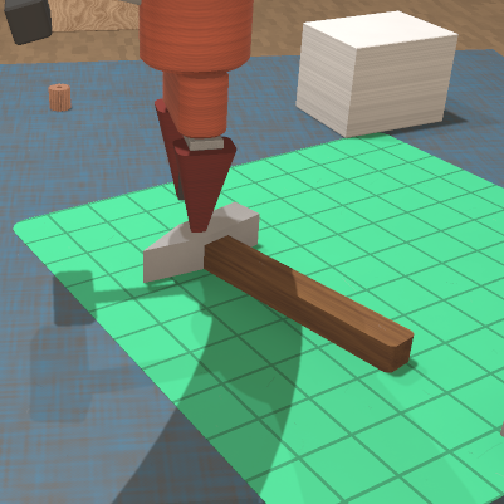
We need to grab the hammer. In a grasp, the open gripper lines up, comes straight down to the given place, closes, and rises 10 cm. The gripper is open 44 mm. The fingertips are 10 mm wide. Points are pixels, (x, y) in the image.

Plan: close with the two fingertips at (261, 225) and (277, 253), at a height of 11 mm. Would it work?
No.
